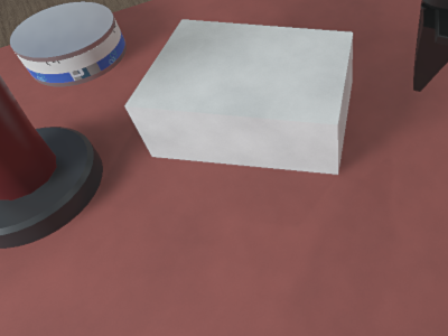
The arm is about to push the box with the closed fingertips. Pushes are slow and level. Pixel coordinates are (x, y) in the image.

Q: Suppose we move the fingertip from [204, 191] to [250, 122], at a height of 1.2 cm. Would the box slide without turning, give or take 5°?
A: Yes.
